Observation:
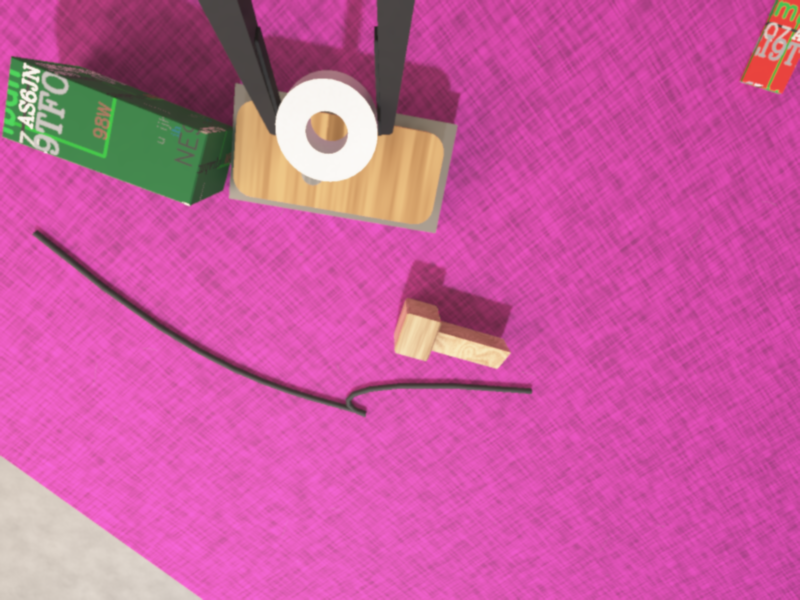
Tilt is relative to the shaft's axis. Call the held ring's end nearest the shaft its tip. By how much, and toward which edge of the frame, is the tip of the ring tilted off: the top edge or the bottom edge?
14° toward the top edge

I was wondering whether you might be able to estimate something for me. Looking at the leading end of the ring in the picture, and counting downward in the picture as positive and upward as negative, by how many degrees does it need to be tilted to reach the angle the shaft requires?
+14°

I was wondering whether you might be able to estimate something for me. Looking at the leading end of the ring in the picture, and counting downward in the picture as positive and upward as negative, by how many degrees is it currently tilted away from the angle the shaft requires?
-14°

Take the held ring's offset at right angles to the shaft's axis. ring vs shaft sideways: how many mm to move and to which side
9.4 mm, left

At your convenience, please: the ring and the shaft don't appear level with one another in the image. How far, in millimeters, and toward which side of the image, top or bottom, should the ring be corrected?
Toward the bottom, 16.7 mm
